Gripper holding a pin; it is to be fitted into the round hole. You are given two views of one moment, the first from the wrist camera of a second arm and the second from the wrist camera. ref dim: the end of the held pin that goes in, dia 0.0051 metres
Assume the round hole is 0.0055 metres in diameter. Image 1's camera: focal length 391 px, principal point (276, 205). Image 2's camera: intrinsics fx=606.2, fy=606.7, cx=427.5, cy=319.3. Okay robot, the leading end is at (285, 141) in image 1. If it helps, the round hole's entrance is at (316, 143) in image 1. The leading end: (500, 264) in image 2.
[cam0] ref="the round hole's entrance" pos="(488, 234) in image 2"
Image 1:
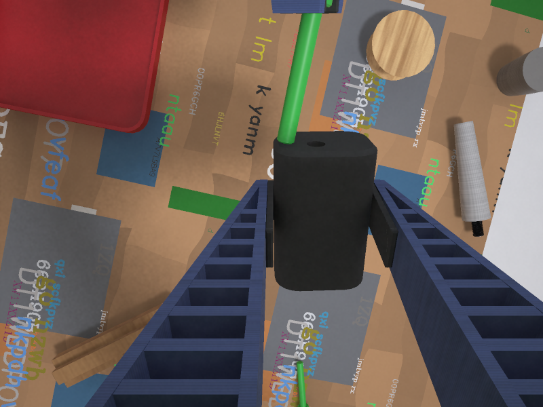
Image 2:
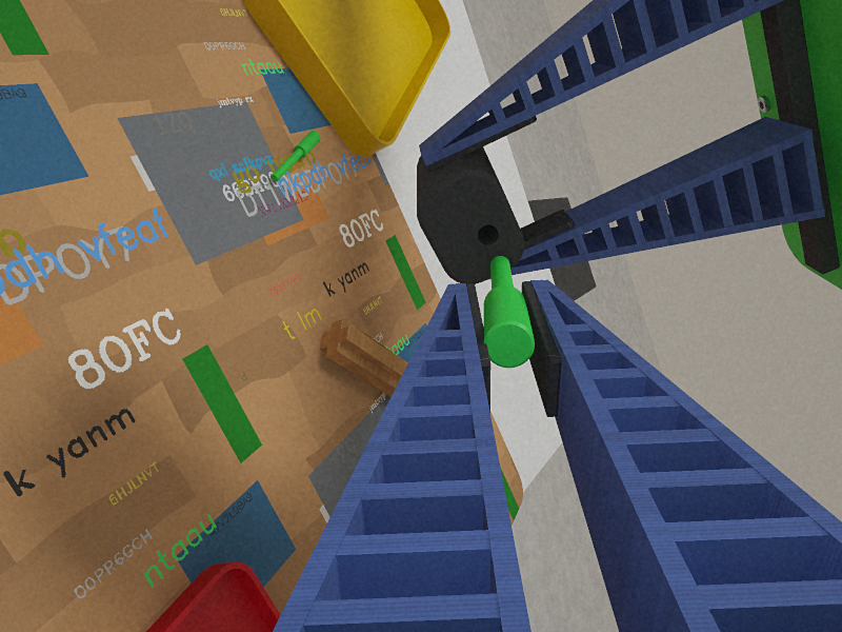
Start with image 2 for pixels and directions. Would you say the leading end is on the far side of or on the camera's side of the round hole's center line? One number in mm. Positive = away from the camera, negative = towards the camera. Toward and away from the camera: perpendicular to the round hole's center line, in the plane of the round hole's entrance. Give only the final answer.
8.8
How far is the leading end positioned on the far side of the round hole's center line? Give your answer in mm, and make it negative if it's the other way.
8.8
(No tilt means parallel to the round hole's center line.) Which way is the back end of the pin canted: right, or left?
It's canted left.
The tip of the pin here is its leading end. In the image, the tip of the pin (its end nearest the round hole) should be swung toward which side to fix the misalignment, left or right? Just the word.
left
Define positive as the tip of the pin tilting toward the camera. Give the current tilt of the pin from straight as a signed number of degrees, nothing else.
-11
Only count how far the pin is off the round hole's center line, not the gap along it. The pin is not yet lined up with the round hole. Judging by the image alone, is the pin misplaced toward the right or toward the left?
Toward the right
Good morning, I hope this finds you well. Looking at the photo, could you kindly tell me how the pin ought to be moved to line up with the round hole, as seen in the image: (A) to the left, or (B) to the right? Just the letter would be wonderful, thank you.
A
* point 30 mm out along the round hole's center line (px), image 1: (321, 29)
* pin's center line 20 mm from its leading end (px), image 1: (300, 69)
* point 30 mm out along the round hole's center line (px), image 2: (502, 283)
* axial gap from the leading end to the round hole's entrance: 0.6 mm
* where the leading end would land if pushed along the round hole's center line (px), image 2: (499, 264)
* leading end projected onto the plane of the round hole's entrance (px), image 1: (285, 143)
